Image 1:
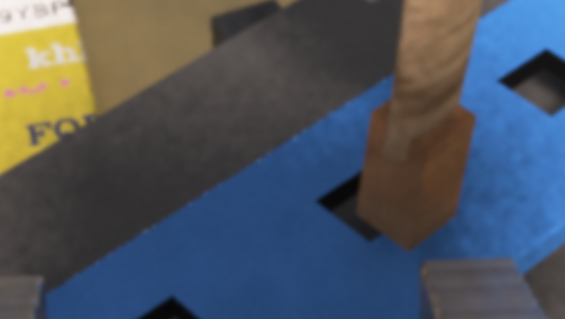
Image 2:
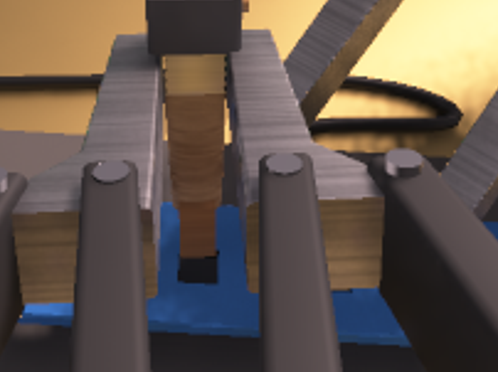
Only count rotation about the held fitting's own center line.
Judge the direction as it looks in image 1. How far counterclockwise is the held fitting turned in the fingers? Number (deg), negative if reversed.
0
